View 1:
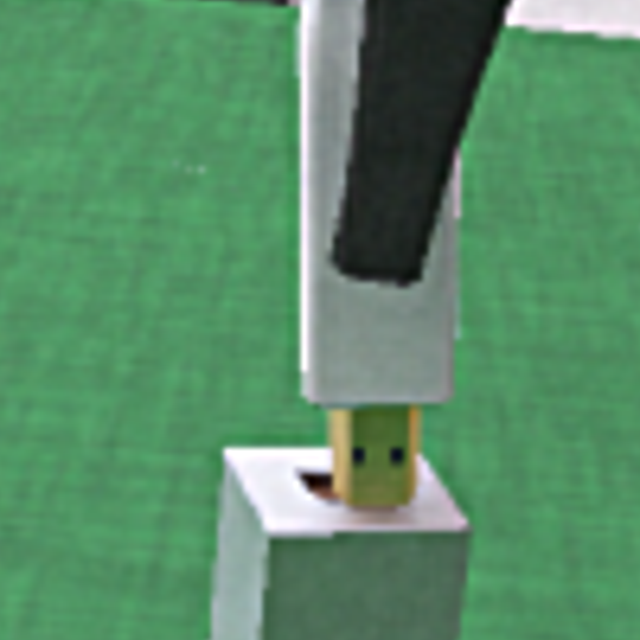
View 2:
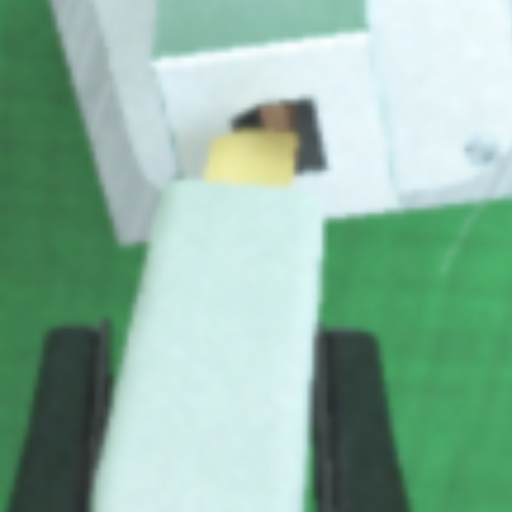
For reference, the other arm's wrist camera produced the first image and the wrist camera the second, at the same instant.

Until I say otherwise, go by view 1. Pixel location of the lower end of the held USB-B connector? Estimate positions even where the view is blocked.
(374, 490)
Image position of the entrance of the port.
(345, 485)
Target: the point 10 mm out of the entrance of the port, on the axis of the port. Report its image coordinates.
(355, 389)
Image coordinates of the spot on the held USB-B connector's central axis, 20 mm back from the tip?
(376, 299)
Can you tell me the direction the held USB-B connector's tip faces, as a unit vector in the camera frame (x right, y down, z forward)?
[0.03, 0.89, 0.46]
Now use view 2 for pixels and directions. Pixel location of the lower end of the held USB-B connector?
(253, 166)
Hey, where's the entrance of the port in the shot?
(278, 139)
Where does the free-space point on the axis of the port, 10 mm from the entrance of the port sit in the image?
(278, 216)
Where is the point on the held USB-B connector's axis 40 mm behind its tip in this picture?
(203, 503)
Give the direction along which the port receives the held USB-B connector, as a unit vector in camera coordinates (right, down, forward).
[0.03, -0.49, 0.87]
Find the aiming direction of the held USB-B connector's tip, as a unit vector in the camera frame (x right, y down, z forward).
[0.10, -0.41, 0.91]
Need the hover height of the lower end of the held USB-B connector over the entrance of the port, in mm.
1 mm
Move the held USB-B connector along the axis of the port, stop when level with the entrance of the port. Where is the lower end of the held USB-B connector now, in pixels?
(253, 161)
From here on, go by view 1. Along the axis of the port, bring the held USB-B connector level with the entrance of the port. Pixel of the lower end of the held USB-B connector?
(374, 496)
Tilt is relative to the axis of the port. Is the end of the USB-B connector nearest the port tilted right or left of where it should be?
right
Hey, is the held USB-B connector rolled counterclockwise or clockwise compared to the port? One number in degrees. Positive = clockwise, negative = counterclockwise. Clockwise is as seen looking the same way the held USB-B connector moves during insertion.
11
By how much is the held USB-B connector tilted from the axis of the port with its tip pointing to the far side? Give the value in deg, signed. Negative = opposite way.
5
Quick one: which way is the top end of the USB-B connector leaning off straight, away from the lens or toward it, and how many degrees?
Toward the lens, 5°
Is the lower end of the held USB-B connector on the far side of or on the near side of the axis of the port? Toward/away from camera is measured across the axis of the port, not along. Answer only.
Near side
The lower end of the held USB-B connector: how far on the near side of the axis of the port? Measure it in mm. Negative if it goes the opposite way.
2
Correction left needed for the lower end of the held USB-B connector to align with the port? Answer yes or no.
Yes
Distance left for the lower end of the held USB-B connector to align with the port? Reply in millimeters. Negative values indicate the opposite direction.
3
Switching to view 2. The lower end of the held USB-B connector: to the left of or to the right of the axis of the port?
Left
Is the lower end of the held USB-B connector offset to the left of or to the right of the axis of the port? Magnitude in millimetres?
Left, 2 mm
